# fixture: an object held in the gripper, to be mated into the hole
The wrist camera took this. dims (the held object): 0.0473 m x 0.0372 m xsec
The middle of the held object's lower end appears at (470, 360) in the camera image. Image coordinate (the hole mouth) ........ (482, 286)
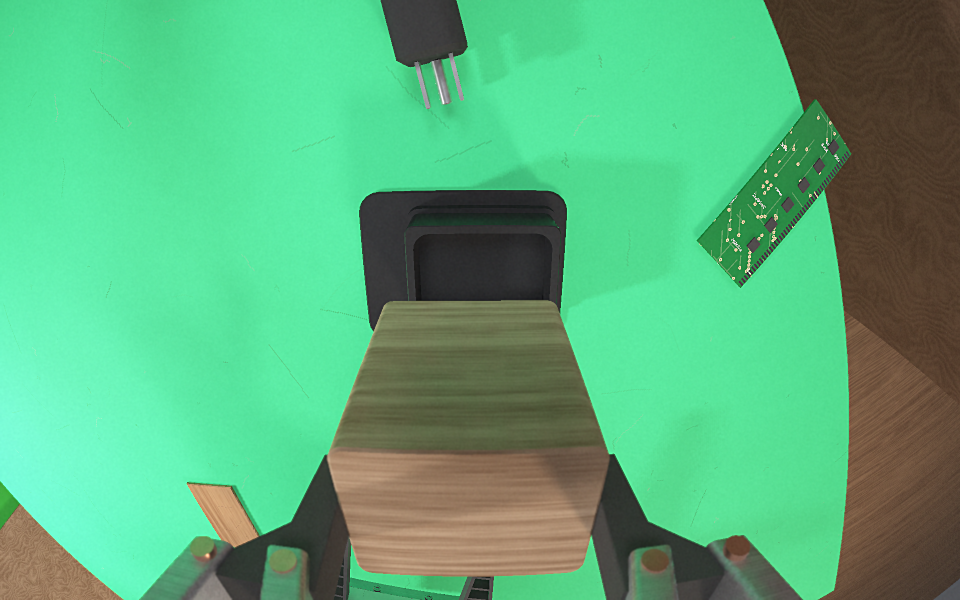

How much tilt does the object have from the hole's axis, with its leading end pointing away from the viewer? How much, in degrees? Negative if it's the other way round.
0
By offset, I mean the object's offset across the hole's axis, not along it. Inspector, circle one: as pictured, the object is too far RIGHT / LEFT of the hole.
Left
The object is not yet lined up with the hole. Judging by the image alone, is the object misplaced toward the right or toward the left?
Toward the left
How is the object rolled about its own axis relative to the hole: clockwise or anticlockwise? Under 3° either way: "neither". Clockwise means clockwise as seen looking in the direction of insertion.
neither
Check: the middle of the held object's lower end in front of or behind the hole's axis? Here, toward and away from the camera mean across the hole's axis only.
In front
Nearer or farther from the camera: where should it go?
farther
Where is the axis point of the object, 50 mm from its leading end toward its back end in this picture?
(469, 491)
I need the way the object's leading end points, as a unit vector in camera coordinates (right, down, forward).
[-0.01, -0.41, 0.91]
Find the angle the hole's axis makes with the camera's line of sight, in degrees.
23°
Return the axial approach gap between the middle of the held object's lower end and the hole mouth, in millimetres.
59 mm
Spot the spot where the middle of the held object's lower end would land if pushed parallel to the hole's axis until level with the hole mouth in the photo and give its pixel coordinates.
(471, 281)
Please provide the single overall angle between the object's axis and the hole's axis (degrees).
0°
